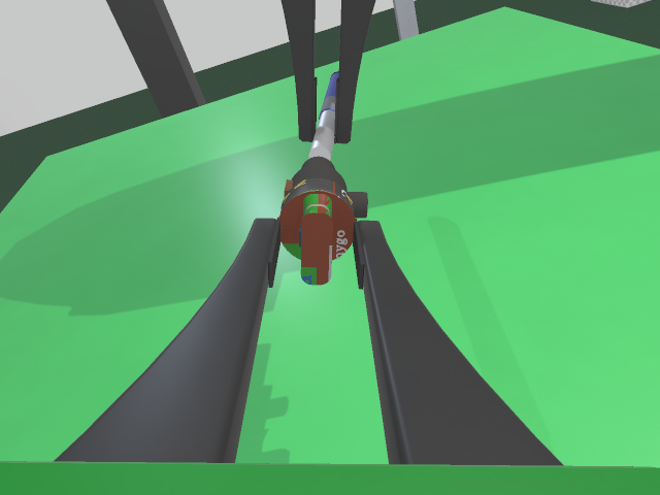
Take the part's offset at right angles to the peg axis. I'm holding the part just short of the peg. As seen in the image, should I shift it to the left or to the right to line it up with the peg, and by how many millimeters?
To the left, 1 mm

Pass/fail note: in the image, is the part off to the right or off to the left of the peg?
Off to the right

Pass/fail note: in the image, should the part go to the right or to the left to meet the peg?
To the left

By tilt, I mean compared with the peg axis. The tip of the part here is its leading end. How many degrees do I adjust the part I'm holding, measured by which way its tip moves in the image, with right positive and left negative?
3°

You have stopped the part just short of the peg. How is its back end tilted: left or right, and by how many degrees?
Right, 3°

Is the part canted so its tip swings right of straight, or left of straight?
Left

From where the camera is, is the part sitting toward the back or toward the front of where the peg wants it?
front

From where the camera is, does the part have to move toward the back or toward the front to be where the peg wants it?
back

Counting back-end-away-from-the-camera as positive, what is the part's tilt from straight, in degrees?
-6 degrees

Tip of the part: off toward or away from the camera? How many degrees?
Away, 6°

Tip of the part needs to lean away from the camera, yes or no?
No
